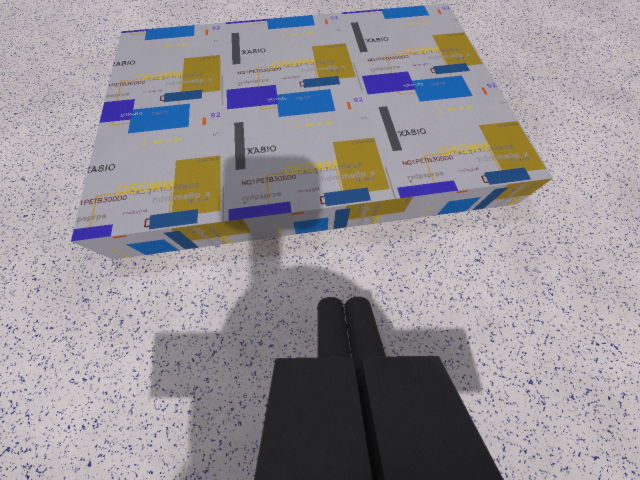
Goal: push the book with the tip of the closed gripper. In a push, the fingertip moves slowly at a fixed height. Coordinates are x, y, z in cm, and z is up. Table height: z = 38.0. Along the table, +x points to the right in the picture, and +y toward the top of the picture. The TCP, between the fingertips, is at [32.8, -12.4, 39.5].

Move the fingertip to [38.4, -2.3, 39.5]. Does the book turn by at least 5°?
Yes.

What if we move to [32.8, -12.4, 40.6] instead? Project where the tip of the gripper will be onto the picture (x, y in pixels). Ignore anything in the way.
[343, 299]

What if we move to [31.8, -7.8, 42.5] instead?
[318, 166]

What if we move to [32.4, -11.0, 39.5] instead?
[331, 272]
